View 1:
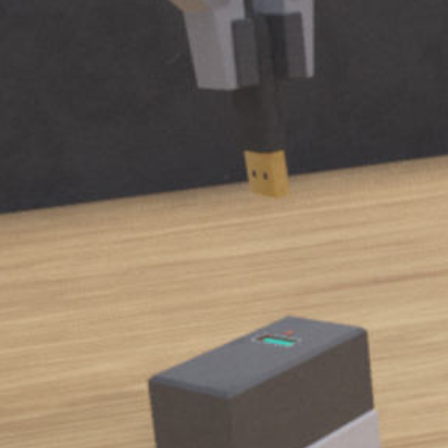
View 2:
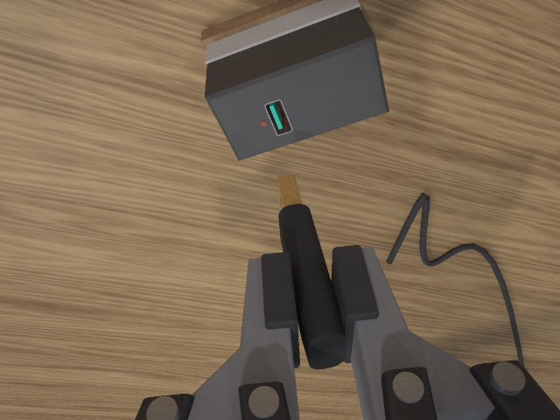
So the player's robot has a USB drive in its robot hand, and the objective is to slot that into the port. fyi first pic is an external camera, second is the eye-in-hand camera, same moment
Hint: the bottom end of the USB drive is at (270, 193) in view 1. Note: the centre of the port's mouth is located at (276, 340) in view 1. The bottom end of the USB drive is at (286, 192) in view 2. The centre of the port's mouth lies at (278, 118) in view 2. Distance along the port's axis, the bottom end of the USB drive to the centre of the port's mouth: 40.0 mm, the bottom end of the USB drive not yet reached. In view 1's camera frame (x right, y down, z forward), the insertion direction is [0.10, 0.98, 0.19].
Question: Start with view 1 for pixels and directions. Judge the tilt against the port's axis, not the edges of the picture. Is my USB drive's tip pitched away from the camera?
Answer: Yes.
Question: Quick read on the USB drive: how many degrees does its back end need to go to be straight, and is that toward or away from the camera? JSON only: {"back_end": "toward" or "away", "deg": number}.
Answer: {"back_end": "away", "deg": 3}
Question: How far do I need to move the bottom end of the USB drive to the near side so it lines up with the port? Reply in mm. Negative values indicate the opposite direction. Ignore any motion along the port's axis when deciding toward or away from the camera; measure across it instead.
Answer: -2.4
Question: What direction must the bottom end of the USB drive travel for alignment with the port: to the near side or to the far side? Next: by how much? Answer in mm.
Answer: 2.4 mm to the far side
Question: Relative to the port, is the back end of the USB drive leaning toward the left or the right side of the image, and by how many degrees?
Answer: Toward the left side, 3 degrees
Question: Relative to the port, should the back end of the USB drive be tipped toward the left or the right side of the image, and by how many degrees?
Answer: Toward the right side, 3 degrees
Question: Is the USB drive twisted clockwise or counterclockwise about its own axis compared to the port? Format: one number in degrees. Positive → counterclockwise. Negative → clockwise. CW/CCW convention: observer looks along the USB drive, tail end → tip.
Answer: -16
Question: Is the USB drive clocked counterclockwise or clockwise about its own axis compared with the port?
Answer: clockwise
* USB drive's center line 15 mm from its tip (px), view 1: (261, 137)
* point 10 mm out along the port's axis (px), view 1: (272, 304)
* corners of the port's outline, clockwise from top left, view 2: (264, 105), (280, 99), (292, 130), (277, 135)
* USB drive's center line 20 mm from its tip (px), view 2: (300, 248)
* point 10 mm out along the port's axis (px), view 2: (281, 135)
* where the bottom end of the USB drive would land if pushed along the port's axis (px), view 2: (275, 109)
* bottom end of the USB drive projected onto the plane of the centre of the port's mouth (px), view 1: (285, 341)
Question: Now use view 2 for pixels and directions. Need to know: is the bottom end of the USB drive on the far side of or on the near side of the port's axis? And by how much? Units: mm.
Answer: 3.4 mm to the near side
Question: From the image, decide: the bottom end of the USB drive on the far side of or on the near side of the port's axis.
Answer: near side
